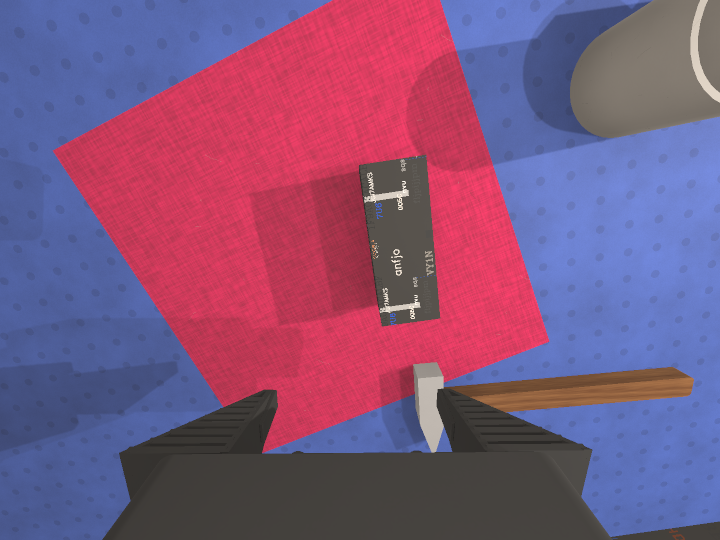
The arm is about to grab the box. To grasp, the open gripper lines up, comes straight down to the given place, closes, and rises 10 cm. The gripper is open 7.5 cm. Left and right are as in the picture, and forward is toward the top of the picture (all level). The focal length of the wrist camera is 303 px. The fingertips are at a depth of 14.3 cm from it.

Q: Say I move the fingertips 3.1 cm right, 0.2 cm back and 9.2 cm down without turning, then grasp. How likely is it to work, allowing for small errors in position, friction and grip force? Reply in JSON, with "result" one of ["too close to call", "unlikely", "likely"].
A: {"result": "too close to call"}

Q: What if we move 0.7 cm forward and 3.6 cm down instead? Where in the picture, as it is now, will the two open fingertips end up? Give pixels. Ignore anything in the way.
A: (292, 346) and (421, 346)

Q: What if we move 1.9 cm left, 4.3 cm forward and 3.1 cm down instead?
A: (250, 290) and (391, 290)

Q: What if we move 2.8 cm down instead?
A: (290, 365) and (424, 364)

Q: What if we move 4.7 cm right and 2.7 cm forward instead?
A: (378, 346) and (544, 345)
